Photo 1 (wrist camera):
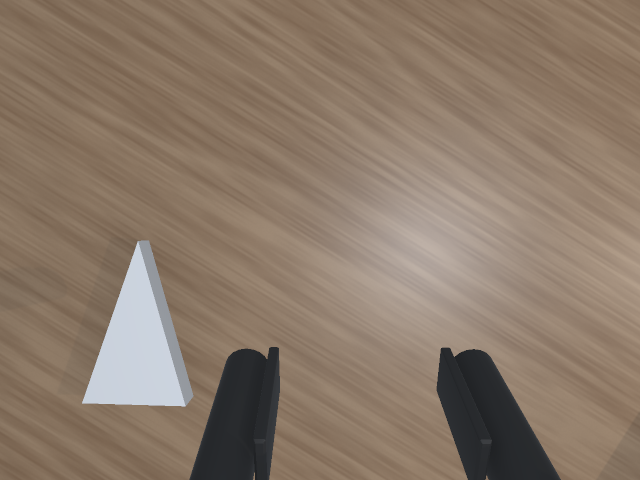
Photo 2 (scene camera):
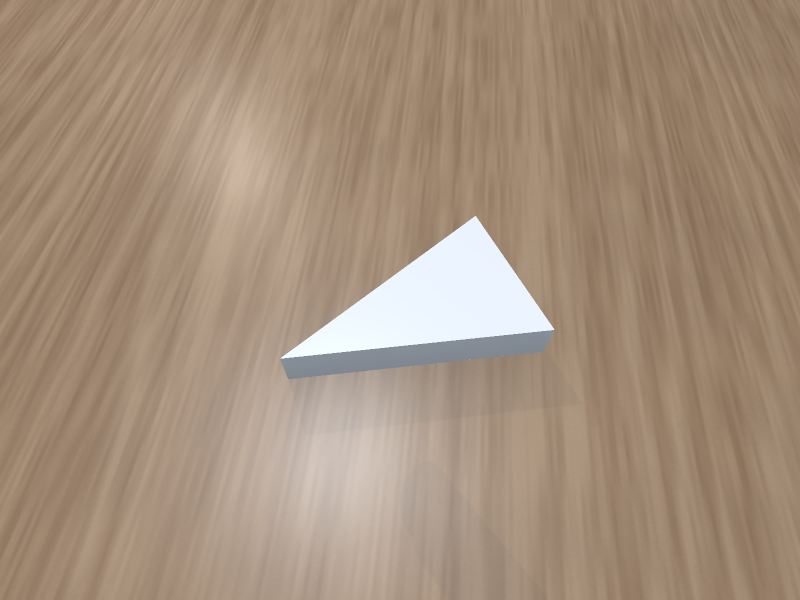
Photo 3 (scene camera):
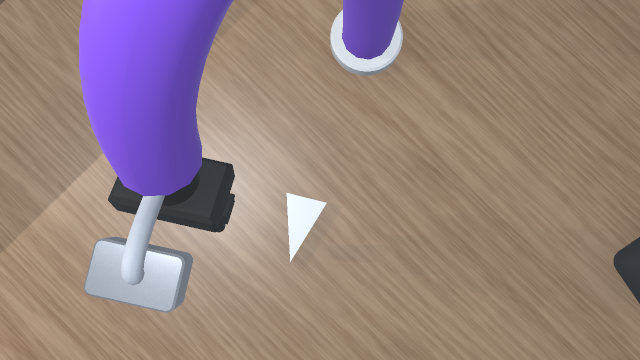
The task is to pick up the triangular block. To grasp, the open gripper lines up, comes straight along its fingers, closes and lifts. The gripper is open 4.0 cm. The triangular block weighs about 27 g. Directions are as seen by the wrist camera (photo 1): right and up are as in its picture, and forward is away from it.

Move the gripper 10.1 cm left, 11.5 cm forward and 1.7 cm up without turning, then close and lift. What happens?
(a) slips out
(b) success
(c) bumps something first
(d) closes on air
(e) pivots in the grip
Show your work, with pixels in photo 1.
Open fingertips: [94, 271] and [175, 271]
Their height above the table: 1.1 cm
Way in: clear.
The fingers overlap it by 0.7 cm from their tips.
Width at the pads: 1.3 cm
Once gripped, the pads press on it about 20° from head-on.
Weight: about 27 g
Center of mass: [140, 346]
The pads can hold that.
Answer: b
